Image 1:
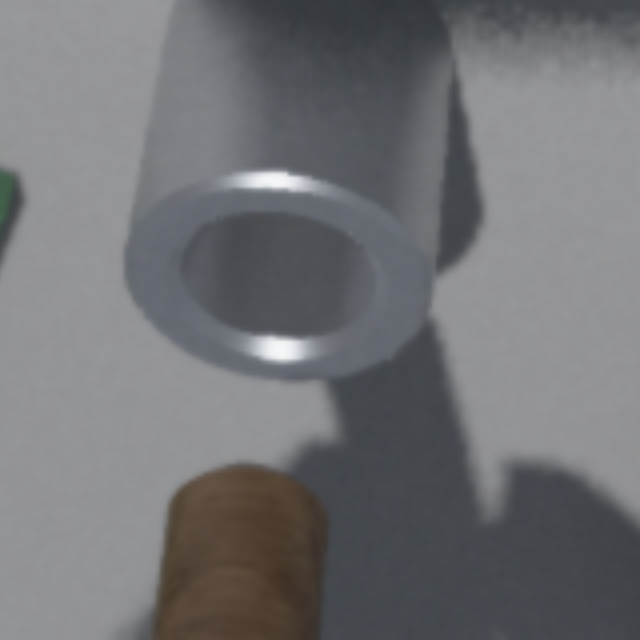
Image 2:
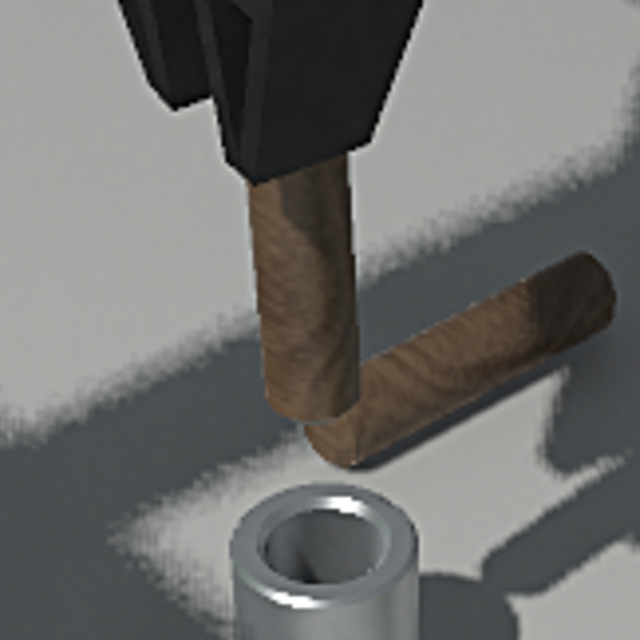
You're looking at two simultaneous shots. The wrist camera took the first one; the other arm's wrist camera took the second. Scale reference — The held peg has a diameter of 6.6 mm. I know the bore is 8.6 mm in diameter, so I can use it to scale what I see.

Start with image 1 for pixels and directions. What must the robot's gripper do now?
It's lined up and straight, so guide it straight in.
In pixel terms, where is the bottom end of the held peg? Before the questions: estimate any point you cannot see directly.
(250, 497)
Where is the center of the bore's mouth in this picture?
(276, 286)
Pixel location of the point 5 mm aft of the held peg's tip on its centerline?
(239, 605)
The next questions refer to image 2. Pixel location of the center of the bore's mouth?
(323, 540)
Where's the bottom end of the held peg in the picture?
(314, 405)
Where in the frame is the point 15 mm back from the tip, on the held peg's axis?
(298, 188)
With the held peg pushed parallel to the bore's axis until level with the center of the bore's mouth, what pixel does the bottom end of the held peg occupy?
(321, 540)
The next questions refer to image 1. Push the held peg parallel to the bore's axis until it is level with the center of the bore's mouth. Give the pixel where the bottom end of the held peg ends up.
(278, 284)
